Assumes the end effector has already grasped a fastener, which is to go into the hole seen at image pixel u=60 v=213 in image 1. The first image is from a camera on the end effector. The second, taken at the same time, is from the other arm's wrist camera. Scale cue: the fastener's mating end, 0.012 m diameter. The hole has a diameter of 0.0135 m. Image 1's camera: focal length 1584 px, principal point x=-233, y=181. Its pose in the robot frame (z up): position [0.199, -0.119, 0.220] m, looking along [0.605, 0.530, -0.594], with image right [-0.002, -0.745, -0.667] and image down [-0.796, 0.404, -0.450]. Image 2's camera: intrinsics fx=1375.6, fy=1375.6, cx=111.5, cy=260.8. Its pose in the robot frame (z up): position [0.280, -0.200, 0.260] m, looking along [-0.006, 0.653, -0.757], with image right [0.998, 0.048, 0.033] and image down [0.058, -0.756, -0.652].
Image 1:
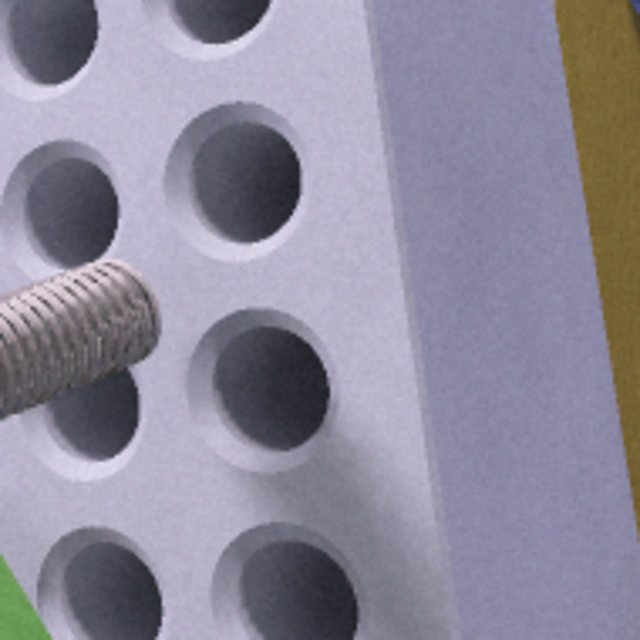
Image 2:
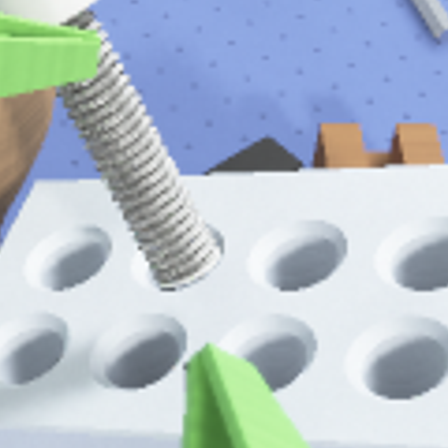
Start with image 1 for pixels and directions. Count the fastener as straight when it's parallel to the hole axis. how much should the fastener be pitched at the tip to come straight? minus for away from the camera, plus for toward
-11.9°
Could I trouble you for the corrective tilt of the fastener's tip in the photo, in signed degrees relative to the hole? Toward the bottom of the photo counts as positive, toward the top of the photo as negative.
+17.2°
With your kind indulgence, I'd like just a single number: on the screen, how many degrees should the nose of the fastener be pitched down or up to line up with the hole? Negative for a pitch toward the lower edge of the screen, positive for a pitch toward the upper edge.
-17.2°
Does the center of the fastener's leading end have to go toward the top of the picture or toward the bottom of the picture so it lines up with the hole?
up
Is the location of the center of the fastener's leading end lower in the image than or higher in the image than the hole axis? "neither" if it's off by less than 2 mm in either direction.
lower
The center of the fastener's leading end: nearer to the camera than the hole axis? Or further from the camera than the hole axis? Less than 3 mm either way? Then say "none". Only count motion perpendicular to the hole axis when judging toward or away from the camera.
nearer
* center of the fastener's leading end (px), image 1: x=122, y=309
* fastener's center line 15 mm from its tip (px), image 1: x=21, y=348
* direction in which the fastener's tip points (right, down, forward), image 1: [0.81, -0.22, 0.54]
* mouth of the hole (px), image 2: x=297, y=254
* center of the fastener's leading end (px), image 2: x=190, y=269
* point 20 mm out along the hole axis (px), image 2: x=265, y=167
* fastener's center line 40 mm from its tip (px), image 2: x=77, y=57
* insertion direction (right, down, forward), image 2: [0.34, 0.70, 0.62]
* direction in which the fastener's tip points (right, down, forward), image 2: [0.46, 0.83, 0.31]
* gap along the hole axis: 9.4 mm
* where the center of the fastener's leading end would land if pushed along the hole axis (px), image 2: x=206, y=308
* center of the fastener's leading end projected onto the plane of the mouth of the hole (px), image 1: x=167, y=310
